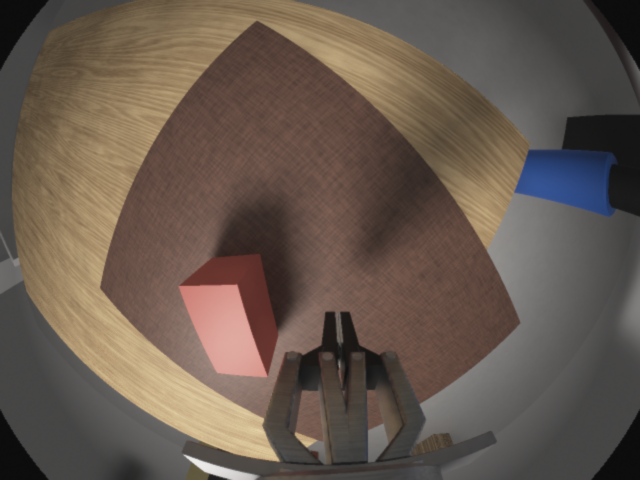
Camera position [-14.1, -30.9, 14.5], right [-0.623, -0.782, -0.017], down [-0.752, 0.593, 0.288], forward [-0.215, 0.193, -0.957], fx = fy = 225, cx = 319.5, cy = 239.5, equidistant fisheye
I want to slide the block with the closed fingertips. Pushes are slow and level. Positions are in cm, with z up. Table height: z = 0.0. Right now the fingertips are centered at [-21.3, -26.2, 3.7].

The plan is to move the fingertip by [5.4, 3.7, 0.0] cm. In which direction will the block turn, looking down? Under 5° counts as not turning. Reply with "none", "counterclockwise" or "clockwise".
counterclockwise
